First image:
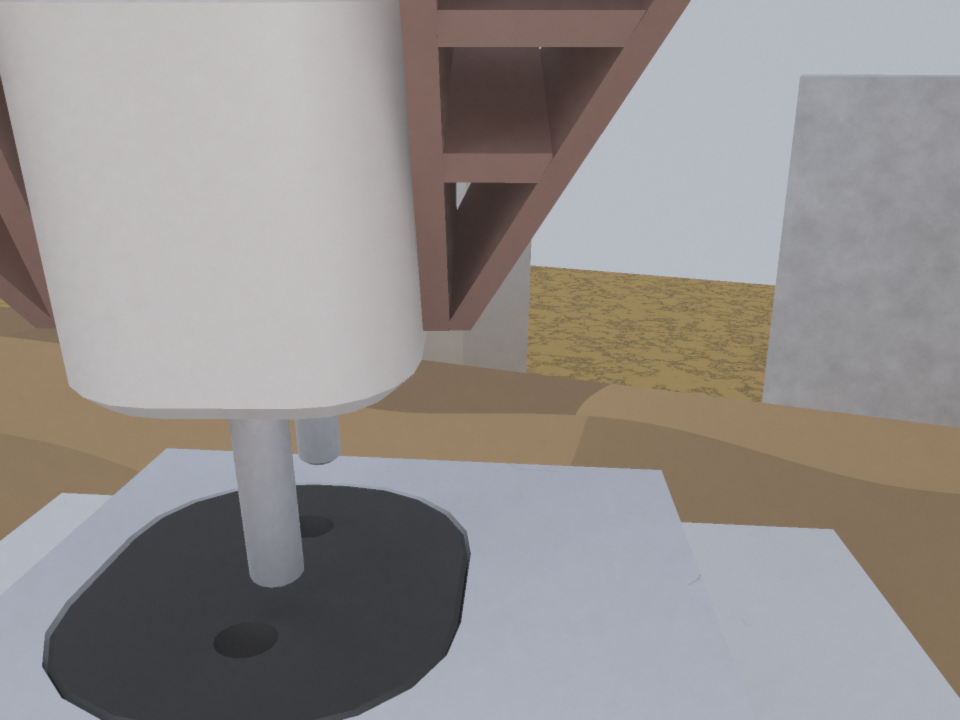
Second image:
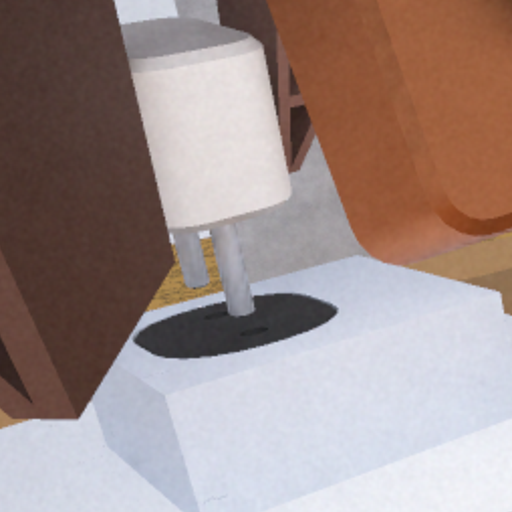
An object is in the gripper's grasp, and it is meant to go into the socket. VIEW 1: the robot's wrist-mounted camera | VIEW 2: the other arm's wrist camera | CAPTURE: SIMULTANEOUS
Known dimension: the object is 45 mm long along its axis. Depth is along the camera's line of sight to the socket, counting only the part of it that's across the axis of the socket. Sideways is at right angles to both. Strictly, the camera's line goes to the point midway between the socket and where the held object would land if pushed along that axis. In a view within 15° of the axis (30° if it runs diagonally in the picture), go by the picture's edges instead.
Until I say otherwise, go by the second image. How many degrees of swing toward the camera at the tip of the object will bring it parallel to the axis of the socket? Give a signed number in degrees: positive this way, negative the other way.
9
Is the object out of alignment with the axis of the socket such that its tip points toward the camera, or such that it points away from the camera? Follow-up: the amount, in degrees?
away, 9 degrees
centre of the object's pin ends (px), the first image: [301, 509]
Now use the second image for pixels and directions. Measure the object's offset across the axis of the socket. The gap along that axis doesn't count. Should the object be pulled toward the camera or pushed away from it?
pulled
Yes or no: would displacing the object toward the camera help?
Yes
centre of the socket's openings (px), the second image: [235, 323]
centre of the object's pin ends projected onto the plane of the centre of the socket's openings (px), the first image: [302, 543]
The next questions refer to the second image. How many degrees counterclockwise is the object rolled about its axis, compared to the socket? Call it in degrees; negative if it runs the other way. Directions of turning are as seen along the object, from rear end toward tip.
3
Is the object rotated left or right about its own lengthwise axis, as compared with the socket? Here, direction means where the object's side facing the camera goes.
right
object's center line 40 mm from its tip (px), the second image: [164, 70]
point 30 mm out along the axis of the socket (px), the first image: [266, 229]
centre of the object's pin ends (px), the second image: [219, 299]
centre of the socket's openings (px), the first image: [281, 575]
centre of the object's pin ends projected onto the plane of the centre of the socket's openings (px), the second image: [224, 317]
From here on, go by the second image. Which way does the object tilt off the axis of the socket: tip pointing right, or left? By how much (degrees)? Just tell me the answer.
left, 2 degrees
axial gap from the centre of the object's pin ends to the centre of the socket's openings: 3.5 mm
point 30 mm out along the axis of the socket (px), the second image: [188, 151]
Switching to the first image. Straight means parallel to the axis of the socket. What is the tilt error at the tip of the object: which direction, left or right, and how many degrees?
Right, 3°
